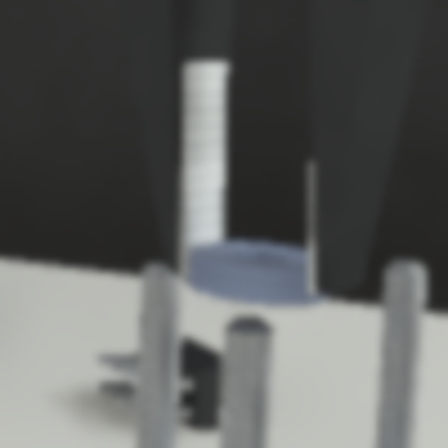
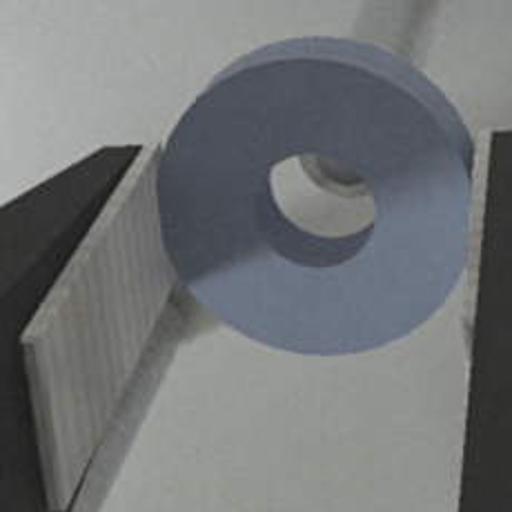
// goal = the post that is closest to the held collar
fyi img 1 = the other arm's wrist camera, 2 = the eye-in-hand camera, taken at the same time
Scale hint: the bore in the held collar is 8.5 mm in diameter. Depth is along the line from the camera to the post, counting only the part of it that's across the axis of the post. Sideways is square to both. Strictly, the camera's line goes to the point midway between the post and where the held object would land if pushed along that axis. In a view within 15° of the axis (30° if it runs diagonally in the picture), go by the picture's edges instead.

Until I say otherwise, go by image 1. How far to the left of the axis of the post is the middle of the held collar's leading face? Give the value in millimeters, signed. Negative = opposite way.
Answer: -1.1
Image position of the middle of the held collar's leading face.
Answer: [258, 291]
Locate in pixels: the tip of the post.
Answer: [249, 318]
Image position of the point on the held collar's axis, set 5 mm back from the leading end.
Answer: [261, 260]
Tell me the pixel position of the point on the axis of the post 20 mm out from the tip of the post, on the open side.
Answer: [255, 193]
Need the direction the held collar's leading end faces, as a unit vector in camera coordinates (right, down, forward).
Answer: [-0.08, 0.98, 0.19]
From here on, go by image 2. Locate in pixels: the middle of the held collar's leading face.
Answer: [329, 183]
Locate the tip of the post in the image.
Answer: [347, 154]
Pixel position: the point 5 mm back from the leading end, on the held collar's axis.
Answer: [316, 208]
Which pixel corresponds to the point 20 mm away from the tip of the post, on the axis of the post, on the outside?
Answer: [312, 253]
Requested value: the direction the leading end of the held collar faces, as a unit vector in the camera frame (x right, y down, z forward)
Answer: [0.02, -0.37, 0.93]
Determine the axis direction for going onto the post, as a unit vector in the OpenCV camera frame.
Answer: [-0.04, -0.35, 0.94]
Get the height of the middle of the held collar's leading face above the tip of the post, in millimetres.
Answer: 4.5
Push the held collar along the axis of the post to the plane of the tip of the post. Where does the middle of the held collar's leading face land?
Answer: [336, 163]
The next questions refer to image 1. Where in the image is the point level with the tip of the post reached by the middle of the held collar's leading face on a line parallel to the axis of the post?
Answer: [256, 319]
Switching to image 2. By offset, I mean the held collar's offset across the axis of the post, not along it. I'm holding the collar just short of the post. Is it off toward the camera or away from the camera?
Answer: It's off away from the camera.
